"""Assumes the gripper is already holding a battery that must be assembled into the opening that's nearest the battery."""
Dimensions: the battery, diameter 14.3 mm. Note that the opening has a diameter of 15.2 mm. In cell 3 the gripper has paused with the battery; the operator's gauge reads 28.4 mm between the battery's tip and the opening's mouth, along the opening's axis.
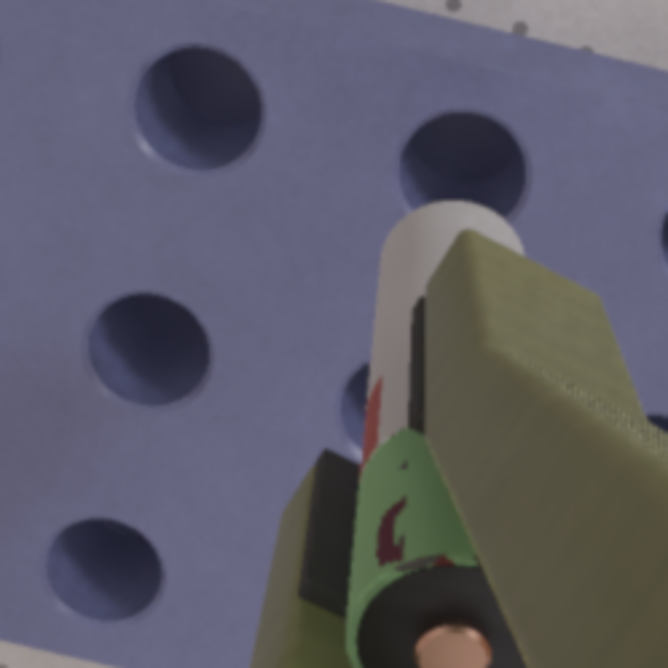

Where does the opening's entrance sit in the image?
(462, 175)

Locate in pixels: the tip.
(452, 263)

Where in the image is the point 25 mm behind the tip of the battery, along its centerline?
(452, 416)

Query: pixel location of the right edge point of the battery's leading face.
(524, 268)

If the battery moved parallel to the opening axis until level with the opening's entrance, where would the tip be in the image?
(461, 168)

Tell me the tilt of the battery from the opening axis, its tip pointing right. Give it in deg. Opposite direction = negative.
-3

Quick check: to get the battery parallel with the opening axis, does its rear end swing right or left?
left

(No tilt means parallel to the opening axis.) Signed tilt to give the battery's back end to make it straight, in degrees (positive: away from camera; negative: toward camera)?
-7°

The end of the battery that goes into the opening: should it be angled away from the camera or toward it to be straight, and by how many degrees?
Away from the camera, 7°

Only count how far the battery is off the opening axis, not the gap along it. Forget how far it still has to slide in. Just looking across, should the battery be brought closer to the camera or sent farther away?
farther away
